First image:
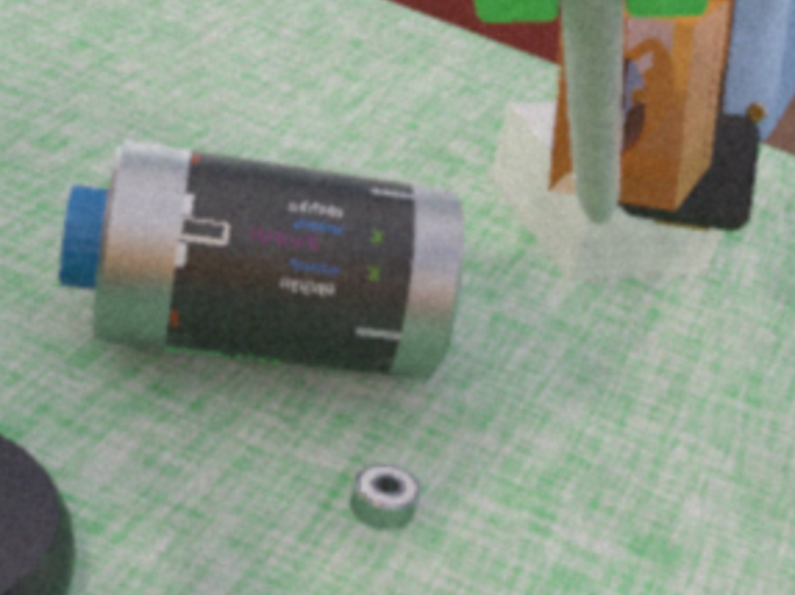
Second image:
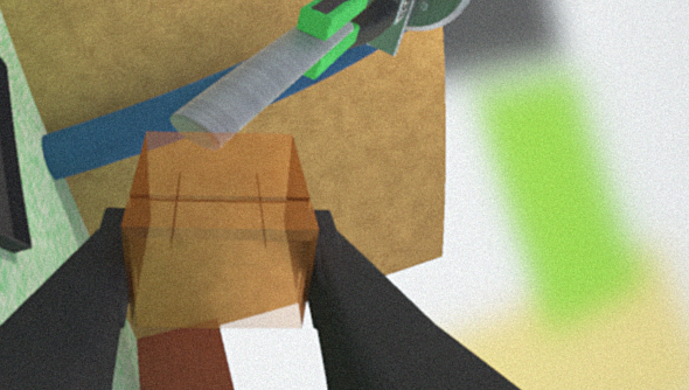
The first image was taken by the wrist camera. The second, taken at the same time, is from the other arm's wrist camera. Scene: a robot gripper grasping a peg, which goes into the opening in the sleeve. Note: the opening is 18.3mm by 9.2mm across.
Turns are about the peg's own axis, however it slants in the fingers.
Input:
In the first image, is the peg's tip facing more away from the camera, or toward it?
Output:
away

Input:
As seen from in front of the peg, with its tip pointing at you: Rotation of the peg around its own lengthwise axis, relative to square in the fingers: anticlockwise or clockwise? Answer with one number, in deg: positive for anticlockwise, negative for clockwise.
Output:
-4

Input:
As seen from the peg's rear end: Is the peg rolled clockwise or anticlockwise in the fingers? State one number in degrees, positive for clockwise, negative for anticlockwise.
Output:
-4

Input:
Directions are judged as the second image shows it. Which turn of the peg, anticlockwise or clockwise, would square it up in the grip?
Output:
anticlockwise
